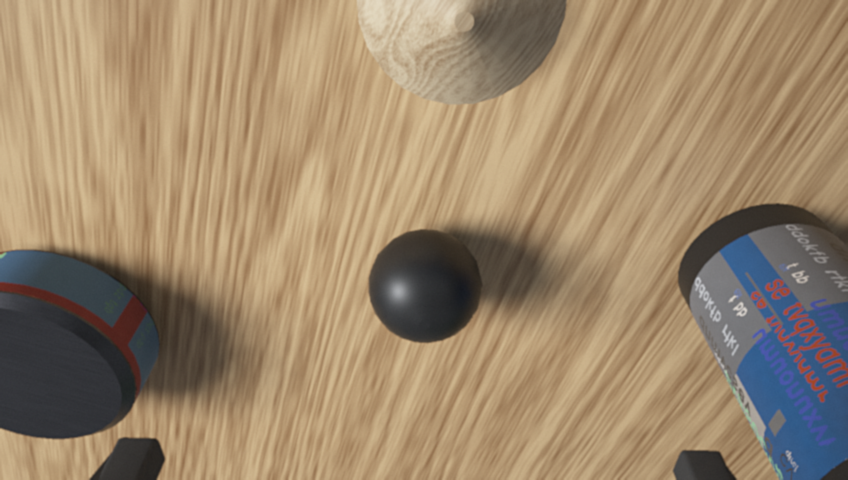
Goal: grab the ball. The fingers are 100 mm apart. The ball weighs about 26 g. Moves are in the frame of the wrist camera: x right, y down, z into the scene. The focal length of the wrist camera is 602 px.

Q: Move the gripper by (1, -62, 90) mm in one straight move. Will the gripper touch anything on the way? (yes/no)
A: no
